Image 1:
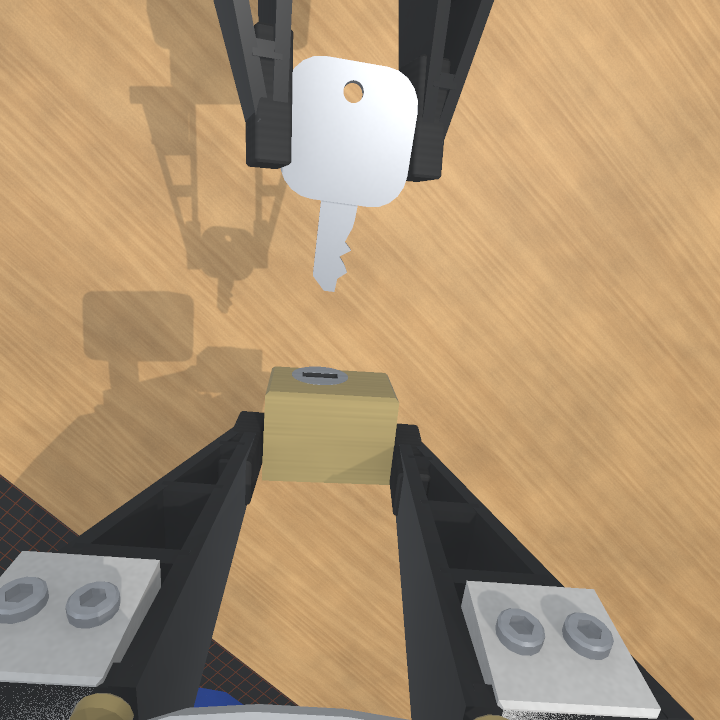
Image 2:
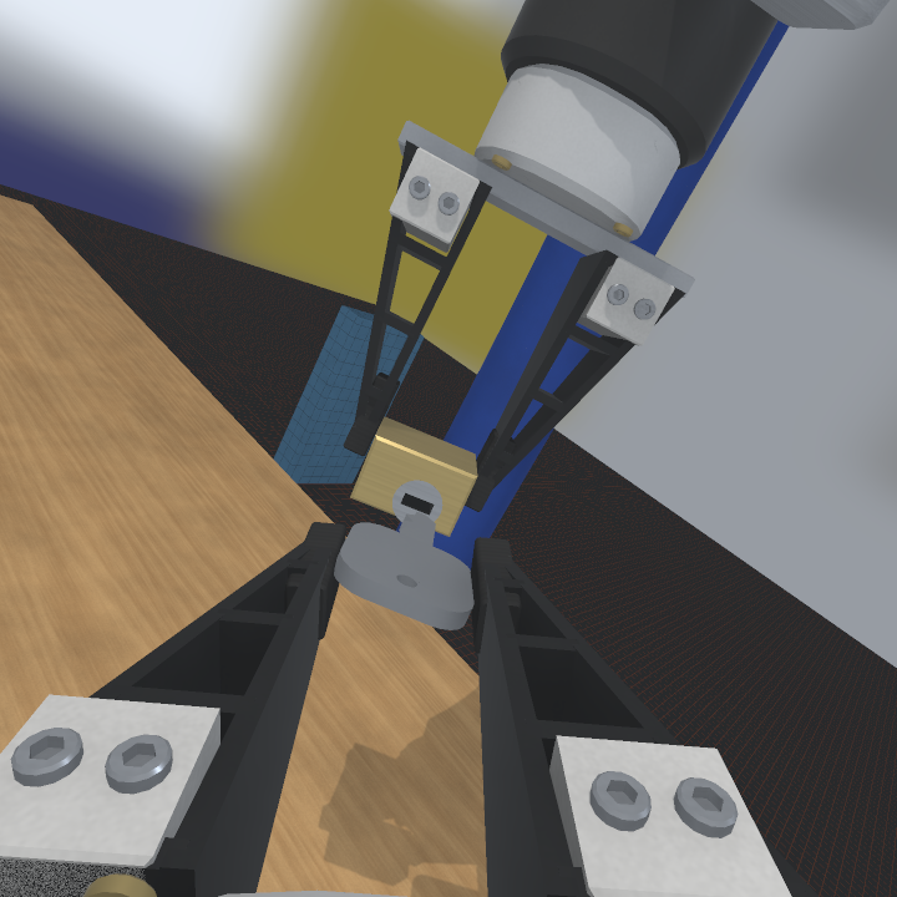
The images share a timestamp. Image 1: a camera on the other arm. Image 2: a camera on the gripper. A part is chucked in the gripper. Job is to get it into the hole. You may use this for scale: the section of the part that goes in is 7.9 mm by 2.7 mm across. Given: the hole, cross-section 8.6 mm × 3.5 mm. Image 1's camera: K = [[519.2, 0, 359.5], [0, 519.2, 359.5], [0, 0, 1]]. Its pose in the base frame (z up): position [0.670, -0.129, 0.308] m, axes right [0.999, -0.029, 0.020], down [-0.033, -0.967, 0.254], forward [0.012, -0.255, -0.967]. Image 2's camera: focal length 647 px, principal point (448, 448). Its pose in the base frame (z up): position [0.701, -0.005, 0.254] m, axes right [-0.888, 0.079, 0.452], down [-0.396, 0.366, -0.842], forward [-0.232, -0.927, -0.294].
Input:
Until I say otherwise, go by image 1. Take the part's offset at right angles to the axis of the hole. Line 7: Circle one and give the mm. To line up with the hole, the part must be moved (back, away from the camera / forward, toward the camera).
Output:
Back, away from the camera, 5 mm
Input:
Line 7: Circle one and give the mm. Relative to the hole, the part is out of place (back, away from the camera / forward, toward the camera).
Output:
Forward, toward the camera, 5 mm
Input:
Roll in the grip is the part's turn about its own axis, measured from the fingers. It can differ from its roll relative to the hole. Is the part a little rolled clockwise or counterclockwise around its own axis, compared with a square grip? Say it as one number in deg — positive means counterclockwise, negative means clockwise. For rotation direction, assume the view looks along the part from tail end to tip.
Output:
-17
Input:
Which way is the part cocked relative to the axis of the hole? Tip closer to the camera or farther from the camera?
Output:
farther
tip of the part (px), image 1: (328, 289)
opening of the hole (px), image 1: (320, 375)
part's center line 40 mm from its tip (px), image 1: (353, 92)
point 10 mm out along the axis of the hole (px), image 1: (322, 336)
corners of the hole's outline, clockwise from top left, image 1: (302, 372), (337, 374), (337, 378), (302, 376)
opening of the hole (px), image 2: (417, 504)
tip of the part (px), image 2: (419, 518)
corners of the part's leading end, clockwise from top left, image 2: (416, 511), (425, 515), (421, 525), (412, 521)
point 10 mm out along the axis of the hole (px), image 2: (415, 518)
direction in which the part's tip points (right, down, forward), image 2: [0.03, -0.22, 0.98]
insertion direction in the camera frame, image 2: [0.01, -0.29, 0.96]
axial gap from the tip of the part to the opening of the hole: 22 mm
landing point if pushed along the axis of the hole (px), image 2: (423, 486)
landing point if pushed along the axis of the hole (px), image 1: (322, 382)
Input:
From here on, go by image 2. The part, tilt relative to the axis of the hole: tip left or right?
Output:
right
